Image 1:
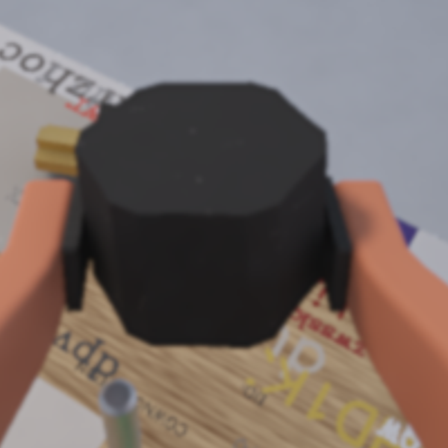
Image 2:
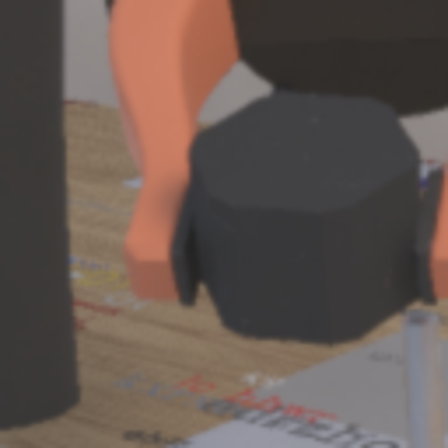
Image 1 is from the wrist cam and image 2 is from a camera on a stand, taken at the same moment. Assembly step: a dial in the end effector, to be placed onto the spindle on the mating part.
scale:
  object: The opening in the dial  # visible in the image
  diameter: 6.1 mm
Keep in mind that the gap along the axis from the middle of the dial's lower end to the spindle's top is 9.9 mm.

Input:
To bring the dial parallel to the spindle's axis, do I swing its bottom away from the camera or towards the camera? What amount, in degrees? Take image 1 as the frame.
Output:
17.4° away
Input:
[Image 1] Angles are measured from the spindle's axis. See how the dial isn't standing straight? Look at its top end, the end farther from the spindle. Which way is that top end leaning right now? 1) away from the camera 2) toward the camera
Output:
1
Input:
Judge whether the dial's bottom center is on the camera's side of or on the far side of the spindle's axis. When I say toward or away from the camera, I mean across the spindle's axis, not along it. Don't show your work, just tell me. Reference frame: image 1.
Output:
far side
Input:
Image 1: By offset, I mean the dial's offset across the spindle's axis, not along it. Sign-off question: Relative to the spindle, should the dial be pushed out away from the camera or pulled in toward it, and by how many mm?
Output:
In toward the camera, 14.7 mm
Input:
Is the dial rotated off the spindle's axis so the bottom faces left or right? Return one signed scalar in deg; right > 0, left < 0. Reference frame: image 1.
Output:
2.1
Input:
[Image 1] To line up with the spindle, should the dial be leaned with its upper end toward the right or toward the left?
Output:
Its upper end should be leaned toward the right.
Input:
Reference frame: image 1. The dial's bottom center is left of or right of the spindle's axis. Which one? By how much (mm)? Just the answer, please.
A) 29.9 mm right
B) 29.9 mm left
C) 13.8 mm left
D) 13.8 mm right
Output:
D
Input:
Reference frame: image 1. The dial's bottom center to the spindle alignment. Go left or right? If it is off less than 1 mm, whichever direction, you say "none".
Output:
left
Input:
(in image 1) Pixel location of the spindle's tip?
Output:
(117, 395)
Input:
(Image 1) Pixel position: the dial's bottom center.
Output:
(206, 270)
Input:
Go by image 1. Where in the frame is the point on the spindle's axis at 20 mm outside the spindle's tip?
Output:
(108, 334)
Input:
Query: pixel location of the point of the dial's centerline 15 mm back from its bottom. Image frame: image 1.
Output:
(202, 190)
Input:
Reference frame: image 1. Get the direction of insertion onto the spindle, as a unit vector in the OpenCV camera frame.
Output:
[0.00, 0.61, 0.79]
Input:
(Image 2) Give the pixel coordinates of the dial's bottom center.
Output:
(313, 282)
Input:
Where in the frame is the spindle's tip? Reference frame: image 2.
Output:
(419, 314)
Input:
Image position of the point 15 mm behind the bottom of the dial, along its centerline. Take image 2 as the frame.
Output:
(306, 199)
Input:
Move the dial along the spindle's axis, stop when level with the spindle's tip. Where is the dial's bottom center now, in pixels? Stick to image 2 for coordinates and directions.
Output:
(317, 345)
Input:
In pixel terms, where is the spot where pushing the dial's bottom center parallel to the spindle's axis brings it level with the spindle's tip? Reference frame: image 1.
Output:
(204, 302)
